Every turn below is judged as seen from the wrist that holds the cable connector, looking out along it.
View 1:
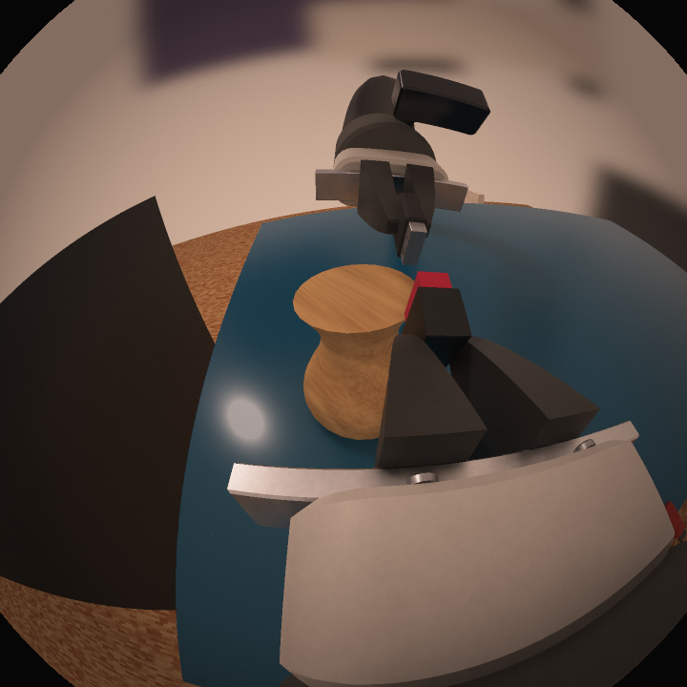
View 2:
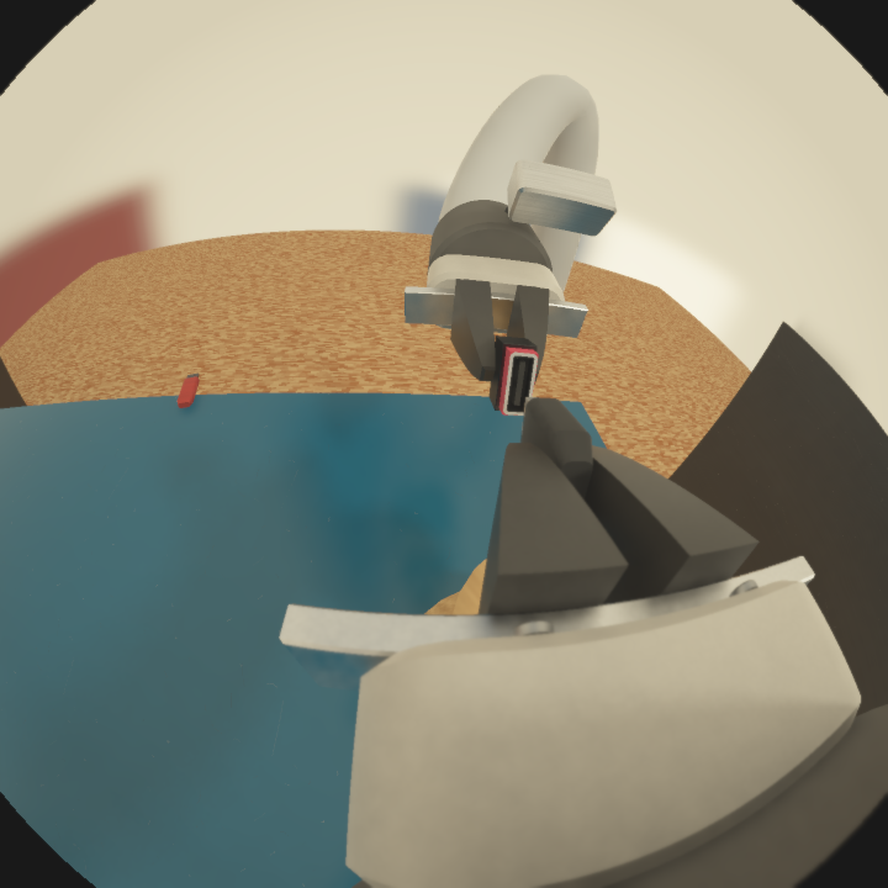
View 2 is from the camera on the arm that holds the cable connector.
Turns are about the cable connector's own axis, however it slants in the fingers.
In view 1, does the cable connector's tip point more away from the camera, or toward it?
Toward
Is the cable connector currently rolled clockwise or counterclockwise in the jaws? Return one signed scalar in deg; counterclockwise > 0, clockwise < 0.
0
